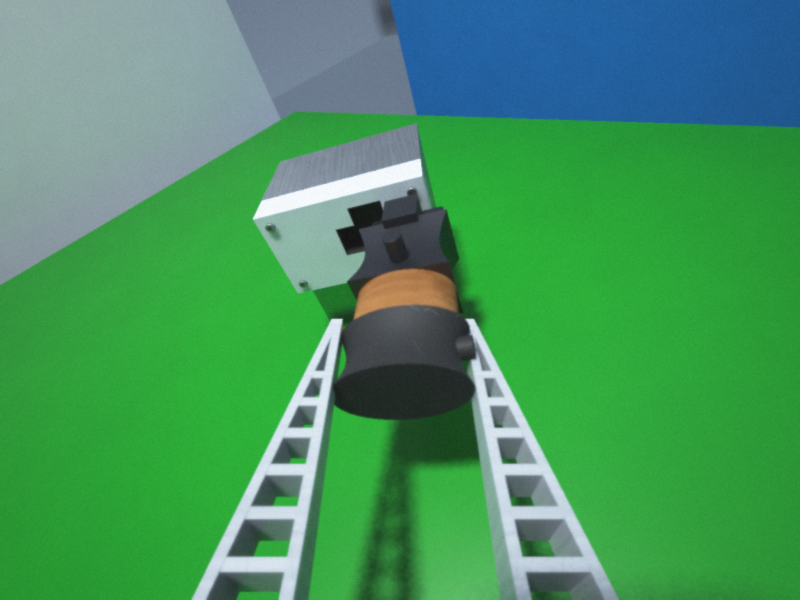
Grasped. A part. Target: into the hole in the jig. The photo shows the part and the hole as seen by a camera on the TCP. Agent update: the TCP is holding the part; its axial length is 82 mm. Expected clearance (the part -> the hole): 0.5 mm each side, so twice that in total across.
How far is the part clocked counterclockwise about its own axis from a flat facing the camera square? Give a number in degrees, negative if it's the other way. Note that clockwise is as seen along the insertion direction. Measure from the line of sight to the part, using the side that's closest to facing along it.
19
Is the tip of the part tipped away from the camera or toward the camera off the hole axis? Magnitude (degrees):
Toward, 1 deg
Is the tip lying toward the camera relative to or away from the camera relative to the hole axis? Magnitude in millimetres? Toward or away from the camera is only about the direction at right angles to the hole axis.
Toward, 7 mm
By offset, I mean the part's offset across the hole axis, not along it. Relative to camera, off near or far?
Near
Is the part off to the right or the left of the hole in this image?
The right
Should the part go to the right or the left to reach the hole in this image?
The left
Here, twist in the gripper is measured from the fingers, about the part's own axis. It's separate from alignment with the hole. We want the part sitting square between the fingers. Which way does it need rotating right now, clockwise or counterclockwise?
It needs rotating clockwise, by 17°.
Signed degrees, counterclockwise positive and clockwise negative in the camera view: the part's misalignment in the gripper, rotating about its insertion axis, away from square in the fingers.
17°
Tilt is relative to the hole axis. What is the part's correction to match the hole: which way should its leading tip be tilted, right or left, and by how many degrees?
Left, 4 degrees
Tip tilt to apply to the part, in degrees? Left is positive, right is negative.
+4°
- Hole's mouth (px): [374, 235]
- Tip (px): [411, 226]
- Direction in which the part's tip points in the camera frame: [0.06, -0.70, 0.71]
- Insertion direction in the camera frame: [-0.01, -0.69, 0.73]
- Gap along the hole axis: 4 mm
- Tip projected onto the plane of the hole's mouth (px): [411, 221]
